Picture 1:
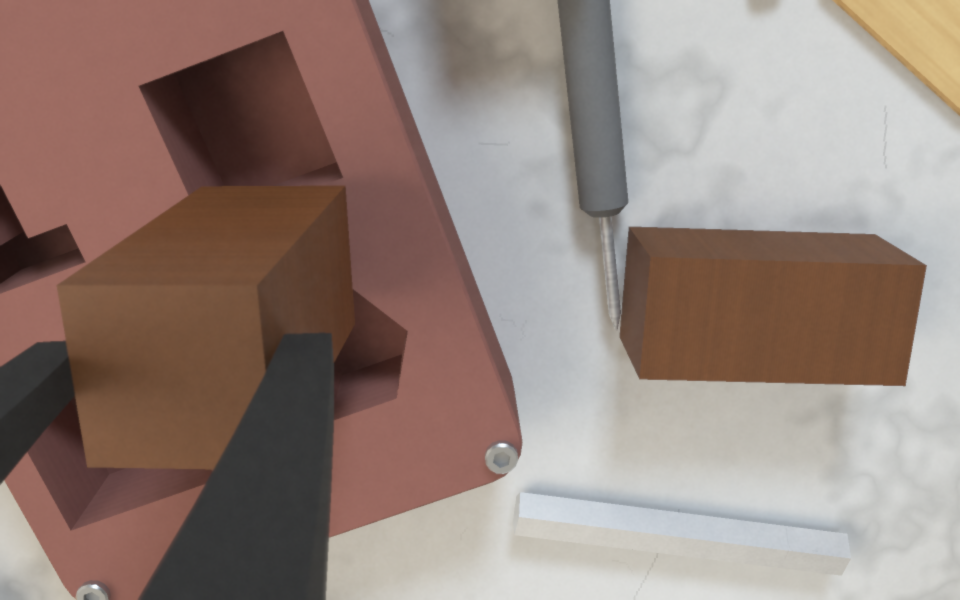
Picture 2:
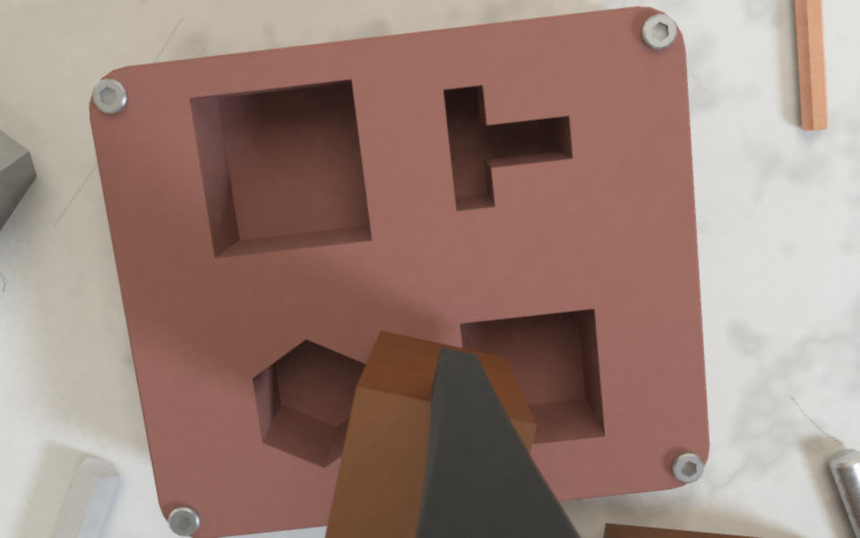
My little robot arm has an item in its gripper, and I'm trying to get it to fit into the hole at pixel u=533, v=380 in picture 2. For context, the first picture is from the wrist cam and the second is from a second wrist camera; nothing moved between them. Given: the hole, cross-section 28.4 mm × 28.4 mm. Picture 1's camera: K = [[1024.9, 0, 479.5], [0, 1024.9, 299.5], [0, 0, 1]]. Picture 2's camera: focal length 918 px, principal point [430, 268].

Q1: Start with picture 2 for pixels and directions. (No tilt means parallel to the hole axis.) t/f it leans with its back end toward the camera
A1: true

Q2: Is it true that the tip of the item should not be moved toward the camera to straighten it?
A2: No

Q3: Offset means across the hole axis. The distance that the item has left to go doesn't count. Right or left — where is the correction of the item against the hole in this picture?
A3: Right

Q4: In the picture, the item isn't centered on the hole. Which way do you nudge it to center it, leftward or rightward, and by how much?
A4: Rightward, 22.0 mm

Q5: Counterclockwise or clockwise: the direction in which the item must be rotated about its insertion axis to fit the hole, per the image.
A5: counterclockwise

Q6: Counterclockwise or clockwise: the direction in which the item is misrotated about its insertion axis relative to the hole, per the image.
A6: clockwise
